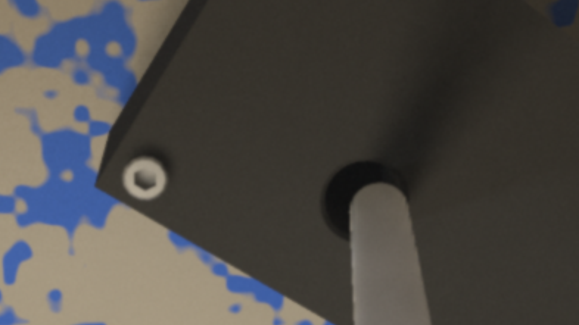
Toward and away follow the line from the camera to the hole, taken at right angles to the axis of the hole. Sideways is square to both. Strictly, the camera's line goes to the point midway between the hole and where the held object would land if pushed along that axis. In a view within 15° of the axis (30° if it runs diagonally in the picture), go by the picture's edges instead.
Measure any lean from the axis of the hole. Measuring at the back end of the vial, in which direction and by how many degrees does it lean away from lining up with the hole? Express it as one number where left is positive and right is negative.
+8°
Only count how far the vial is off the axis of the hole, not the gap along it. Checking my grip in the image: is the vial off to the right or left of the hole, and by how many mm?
Right, 1 mm
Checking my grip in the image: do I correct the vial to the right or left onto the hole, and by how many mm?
Left, 1 mm
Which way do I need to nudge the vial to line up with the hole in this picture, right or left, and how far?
Left, 1 mm
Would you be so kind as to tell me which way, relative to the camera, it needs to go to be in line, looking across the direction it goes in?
Toward the camera
